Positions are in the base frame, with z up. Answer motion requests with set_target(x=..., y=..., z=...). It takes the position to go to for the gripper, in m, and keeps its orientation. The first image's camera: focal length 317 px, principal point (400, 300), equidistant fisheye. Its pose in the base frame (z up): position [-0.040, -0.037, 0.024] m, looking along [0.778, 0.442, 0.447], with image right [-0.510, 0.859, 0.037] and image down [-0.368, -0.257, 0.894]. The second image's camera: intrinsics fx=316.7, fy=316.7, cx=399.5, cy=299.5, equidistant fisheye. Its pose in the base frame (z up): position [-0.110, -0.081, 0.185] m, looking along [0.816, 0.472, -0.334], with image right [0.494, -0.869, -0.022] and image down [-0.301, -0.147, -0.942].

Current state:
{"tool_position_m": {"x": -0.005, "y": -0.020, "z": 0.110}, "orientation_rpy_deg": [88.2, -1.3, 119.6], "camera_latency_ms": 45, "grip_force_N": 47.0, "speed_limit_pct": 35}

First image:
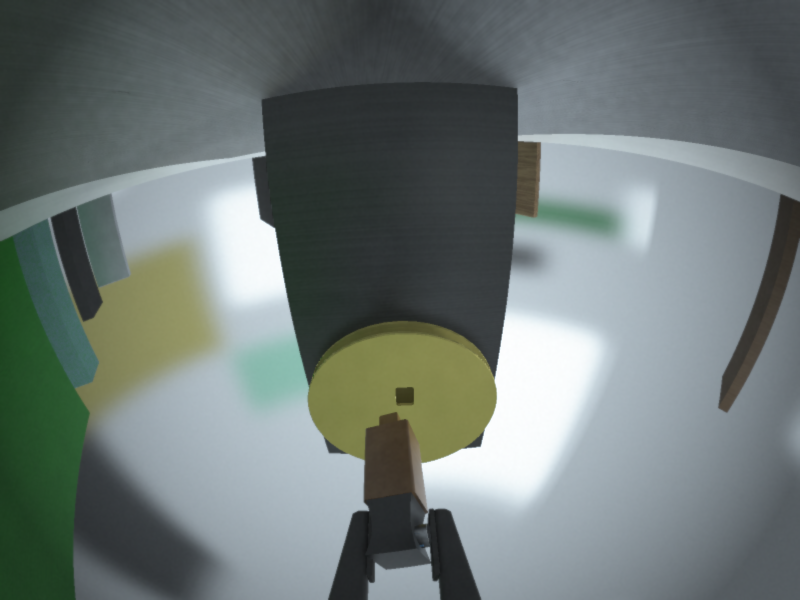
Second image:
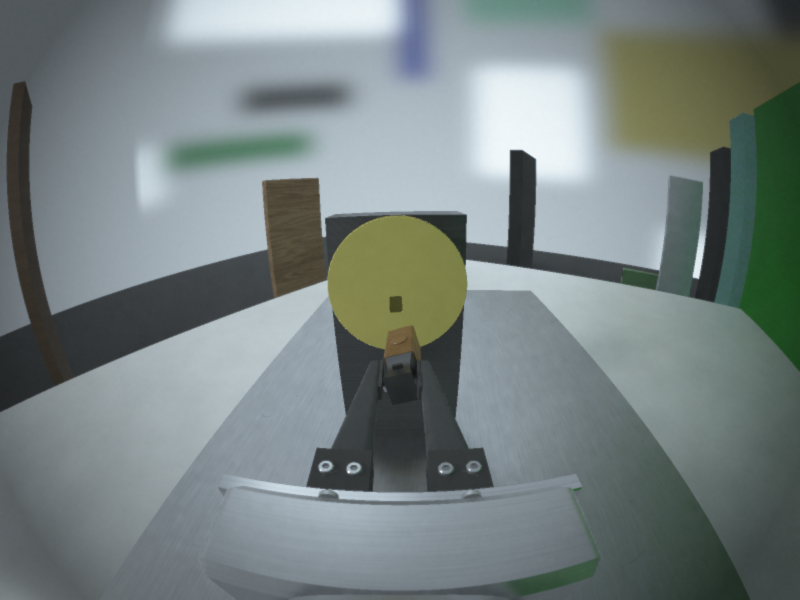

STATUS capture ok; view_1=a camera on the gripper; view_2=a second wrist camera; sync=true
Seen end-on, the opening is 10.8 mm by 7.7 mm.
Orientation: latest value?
[88.2, -1.3, 119.6]
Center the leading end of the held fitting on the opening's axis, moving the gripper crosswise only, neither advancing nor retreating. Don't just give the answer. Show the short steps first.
Now at {"x": -0.005, "y": -0.020, "z": 0.110}
Move by {"x": -0.002, "y": 0.004, "z": 0.009}
x: -0.005 - 0.002 = -0.007
y: -0.020 + 0.004 = -0.016
z: 0.110 + 0.009 = 0.119
Final answer: set_target(x=-0.007, y=-0.016, z=0.119)
